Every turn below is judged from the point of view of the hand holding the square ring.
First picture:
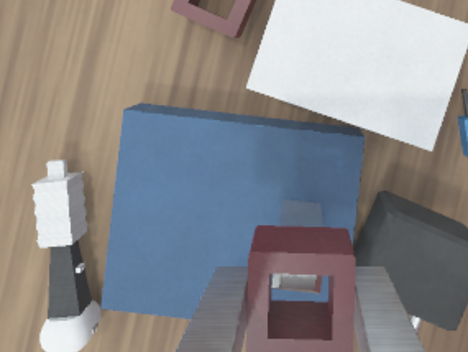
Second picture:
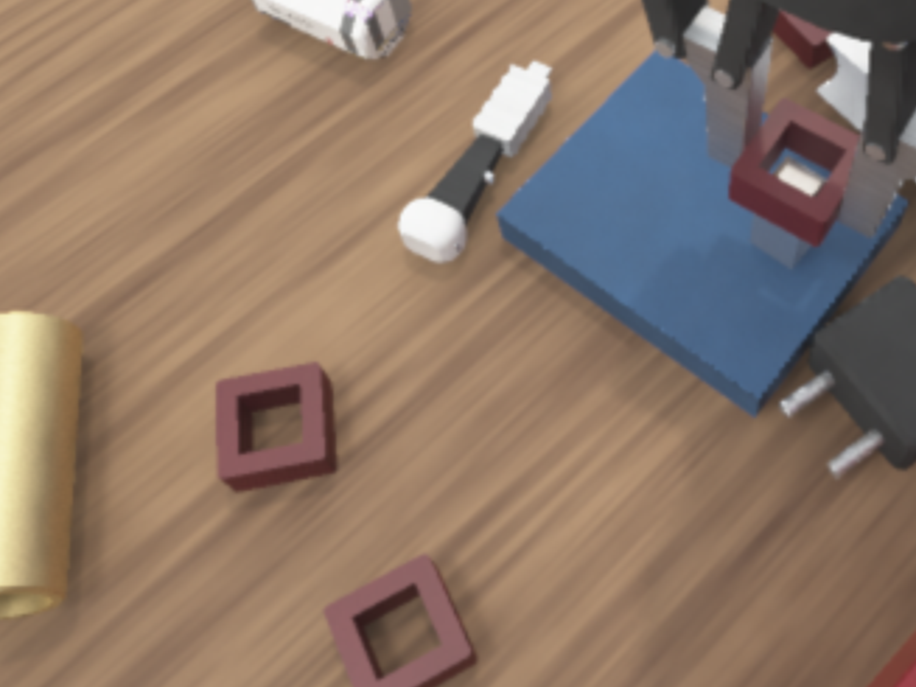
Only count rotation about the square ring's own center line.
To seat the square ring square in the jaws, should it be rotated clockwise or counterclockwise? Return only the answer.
counterclockwise
